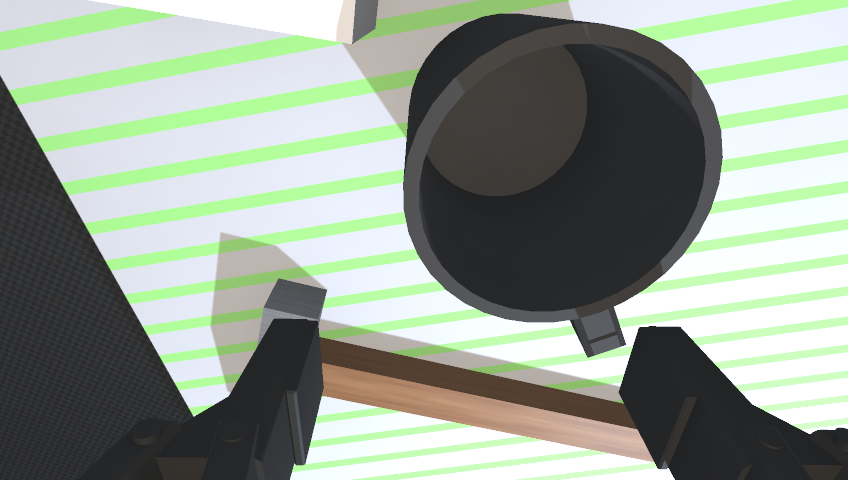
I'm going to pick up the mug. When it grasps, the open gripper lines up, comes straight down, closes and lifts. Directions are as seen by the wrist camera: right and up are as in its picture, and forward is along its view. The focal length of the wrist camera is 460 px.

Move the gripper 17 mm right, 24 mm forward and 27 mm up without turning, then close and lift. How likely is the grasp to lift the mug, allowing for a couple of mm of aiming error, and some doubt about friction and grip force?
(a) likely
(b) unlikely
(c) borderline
c

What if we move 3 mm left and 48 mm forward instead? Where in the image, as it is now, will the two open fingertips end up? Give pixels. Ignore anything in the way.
(343, 321) and (562, 326)

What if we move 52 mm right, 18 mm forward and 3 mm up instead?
(511, 328) and (775, 333)

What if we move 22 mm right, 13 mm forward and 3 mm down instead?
(406, 354) and (681, 359)

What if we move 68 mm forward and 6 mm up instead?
(358, 298) and (554, 302)
